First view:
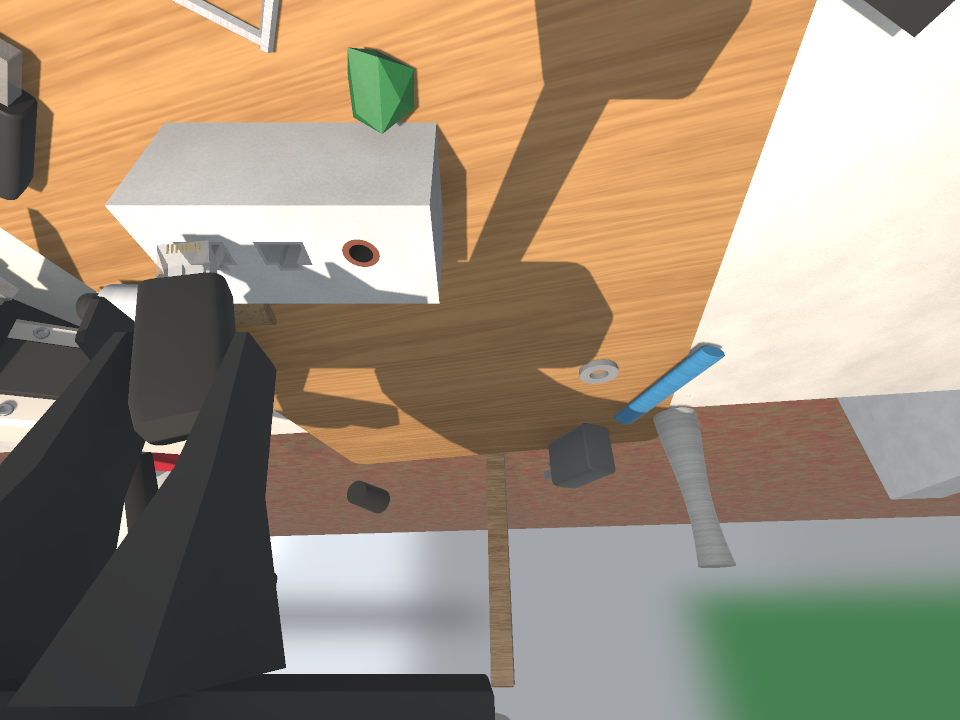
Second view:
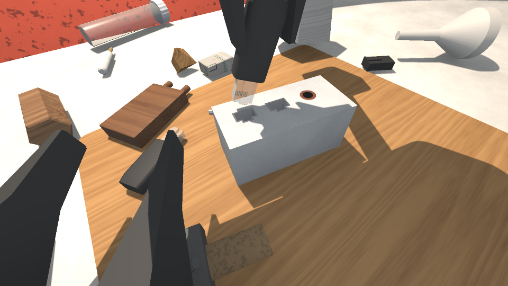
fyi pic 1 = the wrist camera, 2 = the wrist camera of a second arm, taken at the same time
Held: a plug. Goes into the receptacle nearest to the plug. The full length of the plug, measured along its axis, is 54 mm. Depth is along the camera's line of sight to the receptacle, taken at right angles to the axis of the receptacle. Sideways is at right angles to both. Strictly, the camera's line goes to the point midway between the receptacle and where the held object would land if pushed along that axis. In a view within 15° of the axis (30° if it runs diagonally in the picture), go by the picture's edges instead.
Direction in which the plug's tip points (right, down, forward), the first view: [-0.35, -0.79, 0.51]
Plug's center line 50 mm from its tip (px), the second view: x=267, y=4
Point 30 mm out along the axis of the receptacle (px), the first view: x=165, y=338
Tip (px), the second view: x=241, y=99
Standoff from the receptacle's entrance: 6.3 mm

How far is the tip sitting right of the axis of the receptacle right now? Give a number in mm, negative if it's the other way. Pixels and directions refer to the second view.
-1.0

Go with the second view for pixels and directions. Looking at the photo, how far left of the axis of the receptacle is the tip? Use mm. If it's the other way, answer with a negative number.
1.0
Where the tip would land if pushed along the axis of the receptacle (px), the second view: x=242, y=107
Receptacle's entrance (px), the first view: x=206, y=253
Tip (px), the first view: x=188, y=252

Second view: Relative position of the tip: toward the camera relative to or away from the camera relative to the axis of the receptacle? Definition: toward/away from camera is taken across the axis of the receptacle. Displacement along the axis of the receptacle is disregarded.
Away

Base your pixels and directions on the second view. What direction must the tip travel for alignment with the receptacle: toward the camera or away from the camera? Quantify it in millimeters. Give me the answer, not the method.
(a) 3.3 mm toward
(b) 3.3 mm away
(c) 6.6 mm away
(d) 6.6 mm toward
d
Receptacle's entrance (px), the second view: x=244, y=114
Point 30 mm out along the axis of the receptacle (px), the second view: x=239, y=69
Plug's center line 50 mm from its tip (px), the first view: x=188, y=411
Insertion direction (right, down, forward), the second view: [0.05, 0.65, 0.76]
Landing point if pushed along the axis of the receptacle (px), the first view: x=196, y=235

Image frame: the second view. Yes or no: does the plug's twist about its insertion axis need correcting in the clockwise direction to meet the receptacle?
No

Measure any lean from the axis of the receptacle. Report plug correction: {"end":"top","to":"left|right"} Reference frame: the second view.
{"end":"top","to":"left"}

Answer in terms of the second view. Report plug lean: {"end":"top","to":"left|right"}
{"end":"top","to":"right"}

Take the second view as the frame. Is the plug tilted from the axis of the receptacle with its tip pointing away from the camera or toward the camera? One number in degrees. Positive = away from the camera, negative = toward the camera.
-6

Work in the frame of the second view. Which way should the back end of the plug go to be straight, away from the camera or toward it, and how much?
Toward the camera, 6 degrees.
